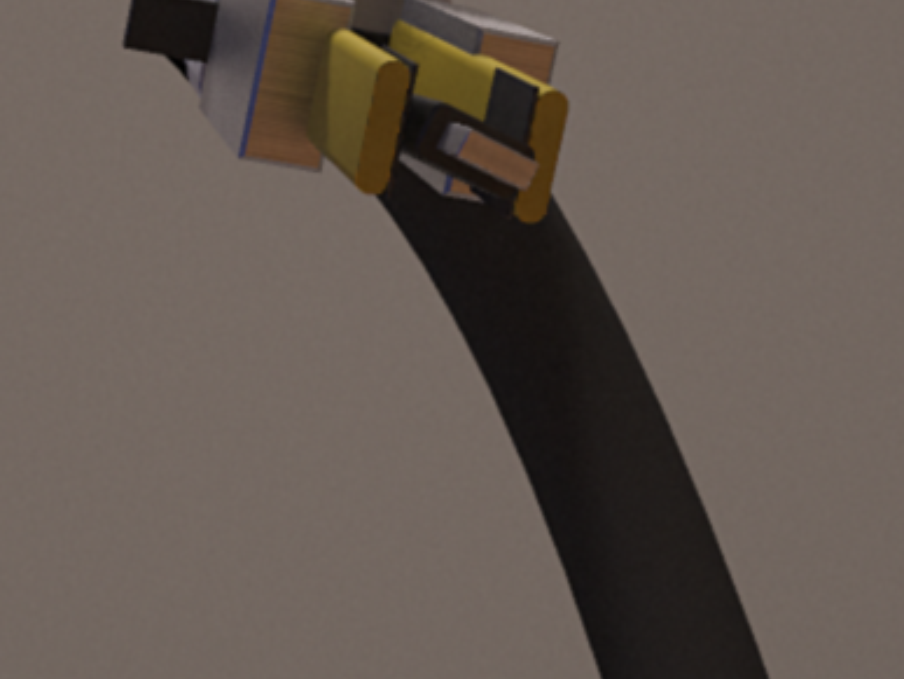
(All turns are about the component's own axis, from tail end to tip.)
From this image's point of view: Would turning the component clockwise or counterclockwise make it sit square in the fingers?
counterclockwise
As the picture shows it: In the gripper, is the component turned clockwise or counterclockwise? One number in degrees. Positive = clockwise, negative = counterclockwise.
16.4
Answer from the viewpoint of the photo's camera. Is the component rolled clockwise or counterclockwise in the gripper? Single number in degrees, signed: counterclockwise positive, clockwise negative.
-16.4
